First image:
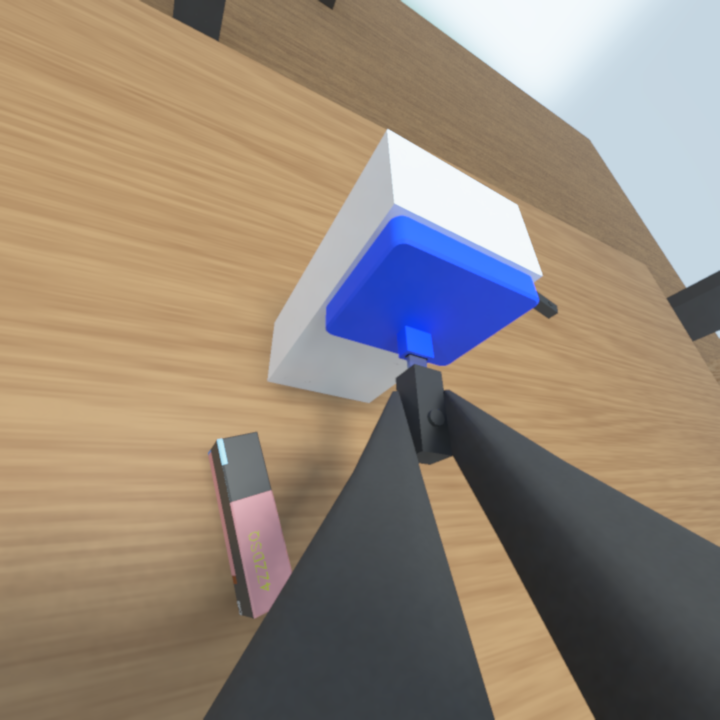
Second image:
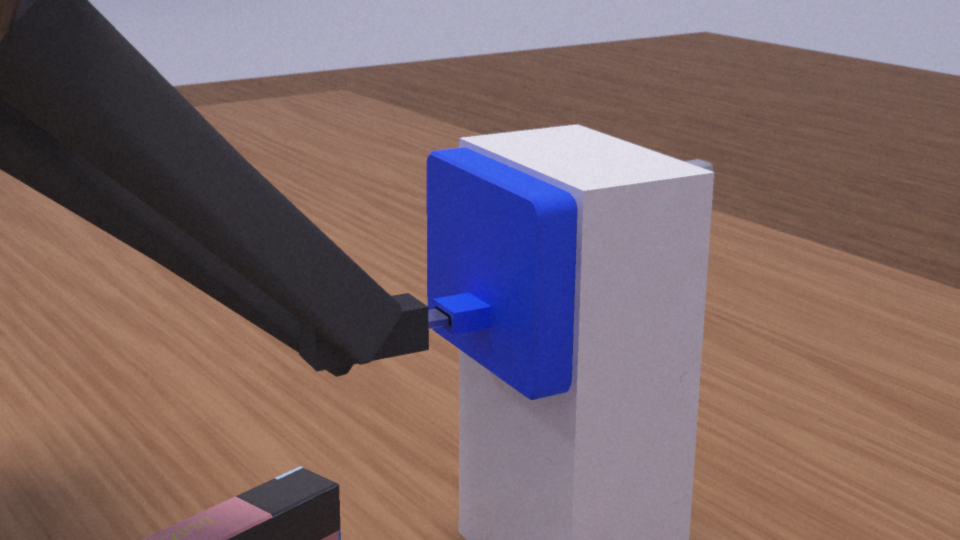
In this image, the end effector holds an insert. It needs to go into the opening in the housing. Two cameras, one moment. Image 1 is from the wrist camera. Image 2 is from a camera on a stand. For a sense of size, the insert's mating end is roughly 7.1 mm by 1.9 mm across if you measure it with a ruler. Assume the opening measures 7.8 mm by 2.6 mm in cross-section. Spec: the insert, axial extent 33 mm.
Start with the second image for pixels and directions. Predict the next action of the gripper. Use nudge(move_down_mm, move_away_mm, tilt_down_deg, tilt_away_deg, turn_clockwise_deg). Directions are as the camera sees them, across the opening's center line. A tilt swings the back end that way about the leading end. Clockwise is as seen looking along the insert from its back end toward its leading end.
nudge(0.0, 0.0, 0, 0, 0)

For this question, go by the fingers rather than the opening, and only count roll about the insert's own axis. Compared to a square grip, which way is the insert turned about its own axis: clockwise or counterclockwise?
Clockwise

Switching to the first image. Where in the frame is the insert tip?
(416, 358)

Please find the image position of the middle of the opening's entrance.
(416, 358)

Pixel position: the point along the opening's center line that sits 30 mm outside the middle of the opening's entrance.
(426, 447)

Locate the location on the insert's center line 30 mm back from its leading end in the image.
(425, 448)

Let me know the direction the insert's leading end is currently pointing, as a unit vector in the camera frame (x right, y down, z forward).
[-0.01, -0.86, 0.51]

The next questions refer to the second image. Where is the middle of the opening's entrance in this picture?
(442, 316)

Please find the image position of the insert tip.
(442, 316)

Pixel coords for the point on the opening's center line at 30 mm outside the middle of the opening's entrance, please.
(320, 339)

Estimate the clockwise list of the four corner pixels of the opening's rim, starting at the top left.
(435, 306), (450, 316), (450, 327), (435, 316)

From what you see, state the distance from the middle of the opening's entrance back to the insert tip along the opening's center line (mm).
0.2 mm

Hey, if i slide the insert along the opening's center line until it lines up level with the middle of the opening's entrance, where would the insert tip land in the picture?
(442, 316)

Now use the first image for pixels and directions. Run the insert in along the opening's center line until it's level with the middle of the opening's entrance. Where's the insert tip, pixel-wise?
(416, 358)
